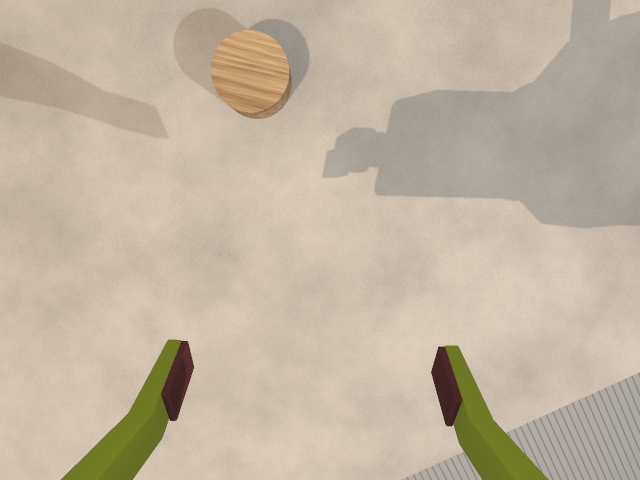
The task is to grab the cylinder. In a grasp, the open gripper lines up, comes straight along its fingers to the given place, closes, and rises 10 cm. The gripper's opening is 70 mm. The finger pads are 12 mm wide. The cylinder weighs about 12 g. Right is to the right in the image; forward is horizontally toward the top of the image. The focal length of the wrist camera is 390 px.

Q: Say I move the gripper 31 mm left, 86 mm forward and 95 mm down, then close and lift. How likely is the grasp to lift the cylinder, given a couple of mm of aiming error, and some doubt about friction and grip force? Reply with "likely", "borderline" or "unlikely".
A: borderline
